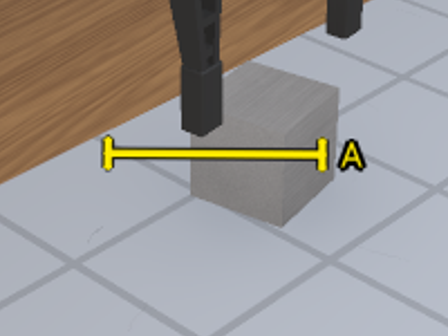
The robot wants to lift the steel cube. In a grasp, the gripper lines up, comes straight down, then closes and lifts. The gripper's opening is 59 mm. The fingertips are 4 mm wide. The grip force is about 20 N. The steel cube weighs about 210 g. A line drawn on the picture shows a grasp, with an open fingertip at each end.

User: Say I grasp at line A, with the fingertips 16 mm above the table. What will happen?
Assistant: It slips out as the fingers close.
